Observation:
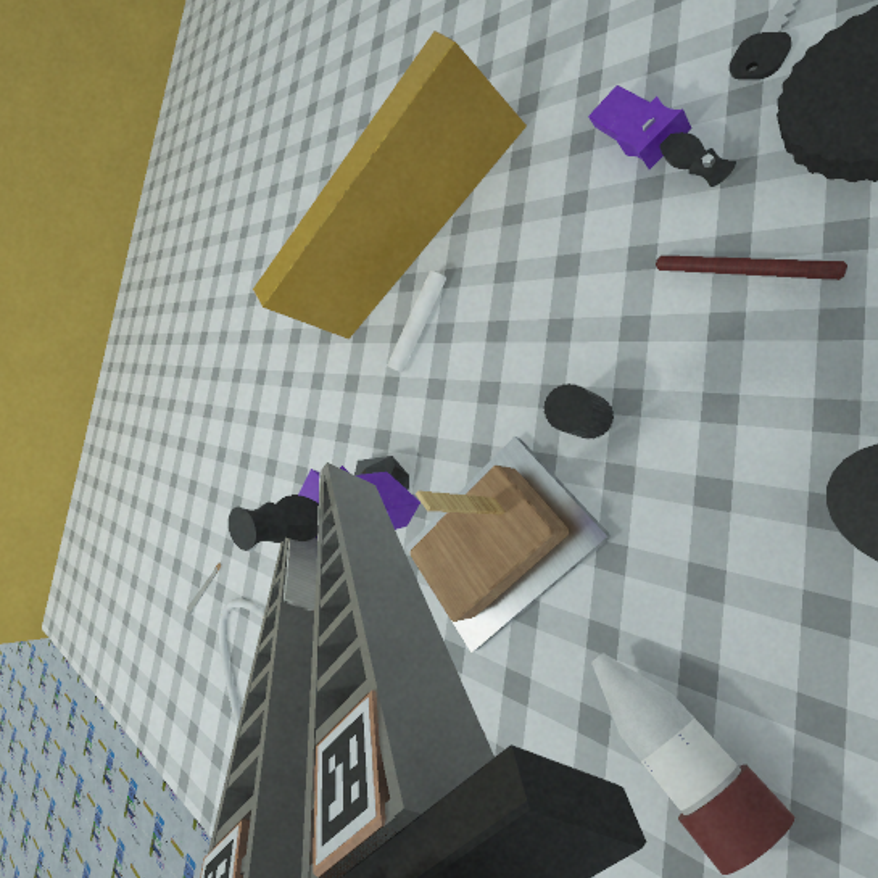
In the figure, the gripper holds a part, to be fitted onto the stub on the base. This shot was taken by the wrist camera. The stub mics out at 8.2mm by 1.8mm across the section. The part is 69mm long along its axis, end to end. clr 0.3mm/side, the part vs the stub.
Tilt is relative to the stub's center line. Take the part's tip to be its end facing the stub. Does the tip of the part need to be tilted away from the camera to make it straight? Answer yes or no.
no

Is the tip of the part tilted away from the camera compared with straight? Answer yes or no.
yes

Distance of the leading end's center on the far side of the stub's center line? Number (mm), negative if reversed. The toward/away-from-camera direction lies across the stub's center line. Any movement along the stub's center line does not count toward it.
-0.1

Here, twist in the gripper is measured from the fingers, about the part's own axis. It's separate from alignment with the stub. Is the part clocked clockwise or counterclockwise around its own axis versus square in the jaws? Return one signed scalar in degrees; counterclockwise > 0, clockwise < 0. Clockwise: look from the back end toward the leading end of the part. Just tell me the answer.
9.7

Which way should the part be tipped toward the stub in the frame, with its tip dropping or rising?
dropping

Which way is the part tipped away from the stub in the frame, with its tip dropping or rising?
rising

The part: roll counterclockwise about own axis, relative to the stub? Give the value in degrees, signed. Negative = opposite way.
10.9

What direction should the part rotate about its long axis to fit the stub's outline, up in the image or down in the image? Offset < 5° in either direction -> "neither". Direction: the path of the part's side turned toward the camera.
down
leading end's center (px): (396, 498)
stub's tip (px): (422, 500)
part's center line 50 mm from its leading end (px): (294, 518)
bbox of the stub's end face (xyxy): [415, 490, 430, 511]
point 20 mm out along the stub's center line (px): (389, 498)
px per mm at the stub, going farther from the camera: 2.2
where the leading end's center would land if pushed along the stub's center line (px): (422, 500)
